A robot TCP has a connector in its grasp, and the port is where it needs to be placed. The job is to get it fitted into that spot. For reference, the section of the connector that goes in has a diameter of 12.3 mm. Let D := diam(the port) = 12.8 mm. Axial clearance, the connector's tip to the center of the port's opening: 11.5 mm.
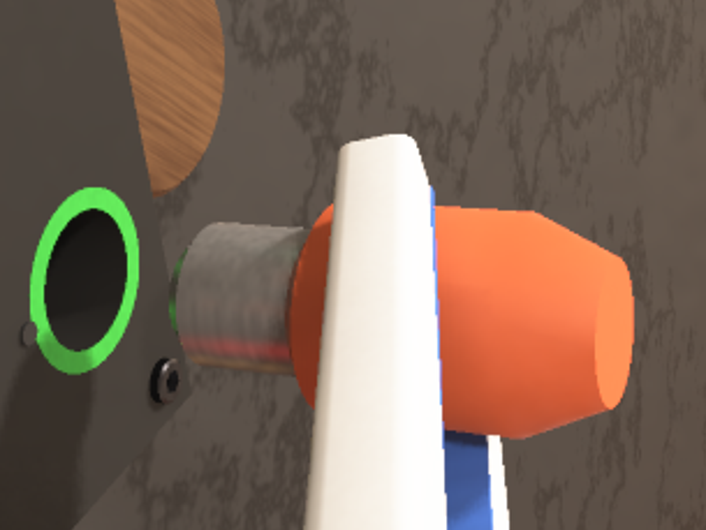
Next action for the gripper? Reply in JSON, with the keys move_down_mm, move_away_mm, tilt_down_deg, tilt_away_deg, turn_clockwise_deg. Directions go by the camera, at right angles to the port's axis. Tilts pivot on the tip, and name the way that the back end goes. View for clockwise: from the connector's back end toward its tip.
{"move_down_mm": -0.2, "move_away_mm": 0.0, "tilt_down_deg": 0, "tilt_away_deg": 0, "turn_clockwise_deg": 0}
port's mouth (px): [87, 279]
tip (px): [195, 291]
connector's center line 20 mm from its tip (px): [404, 311]
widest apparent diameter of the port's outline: 144 px
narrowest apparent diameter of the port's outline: 81 px
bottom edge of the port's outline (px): [77, 351]
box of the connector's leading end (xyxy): [168, 242, 219, 341]
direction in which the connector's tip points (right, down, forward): [-0.91, 0.02, 0.40]
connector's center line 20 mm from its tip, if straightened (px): [403, 312]
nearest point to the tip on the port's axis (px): [195, 289]
